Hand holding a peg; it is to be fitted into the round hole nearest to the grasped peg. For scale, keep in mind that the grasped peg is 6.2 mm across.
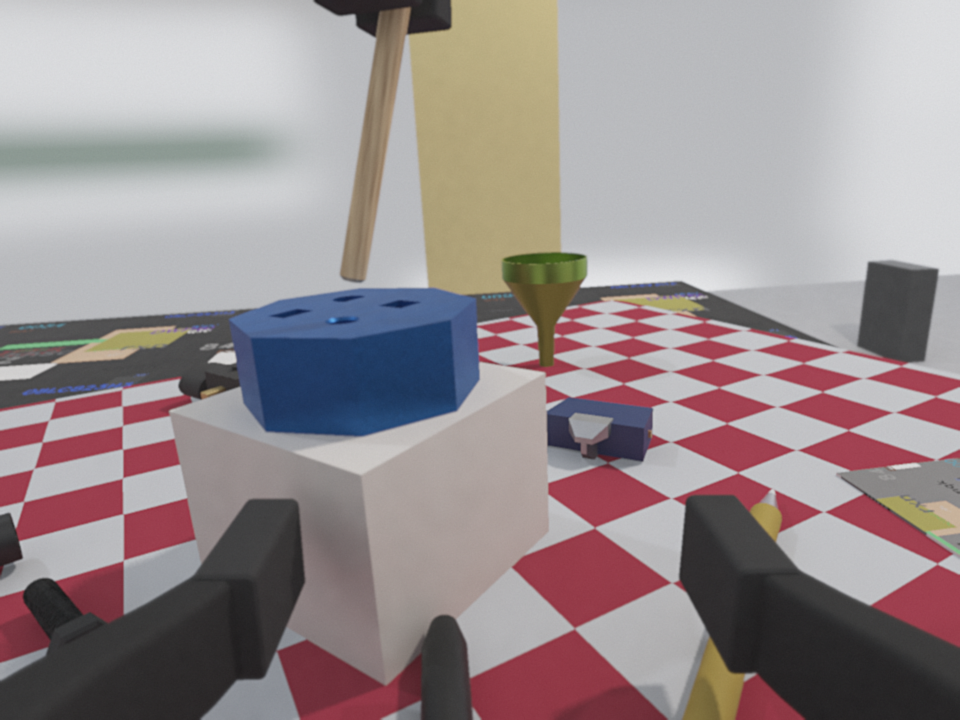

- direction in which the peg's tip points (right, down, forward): [-0.20, 0.96, 0.19]
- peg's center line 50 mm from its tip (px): [388, 54]
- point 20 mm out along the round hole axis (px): [332, 235]
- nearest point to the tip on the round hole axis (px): [337, 281]
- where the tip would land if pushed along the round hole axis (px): [356, 320]
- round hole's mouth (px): [342, 320]
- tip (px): [352, 281]
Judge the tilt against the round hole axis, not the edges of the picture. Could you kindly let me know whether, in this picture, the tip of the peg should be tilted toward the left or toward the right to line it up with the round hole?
The tip should be tilted toward the right.
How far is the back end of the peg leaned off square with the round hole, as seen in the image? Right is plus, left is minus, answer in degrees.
15°
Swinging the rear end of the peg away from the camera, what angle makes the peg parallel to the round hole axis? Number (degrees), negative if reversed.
-2
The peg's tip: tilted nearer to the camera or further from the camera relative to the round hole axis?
nearer
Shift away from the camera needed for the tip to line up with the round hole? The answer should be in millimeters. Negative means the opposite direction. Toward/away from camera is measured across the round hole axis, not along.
1.2
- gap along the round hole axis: 9.2 mm
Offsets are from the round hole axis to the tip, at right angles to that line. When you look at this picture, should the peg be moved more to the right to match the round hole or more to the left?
left
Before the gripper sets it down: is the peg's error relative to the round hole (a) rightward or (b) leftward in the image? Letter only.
a
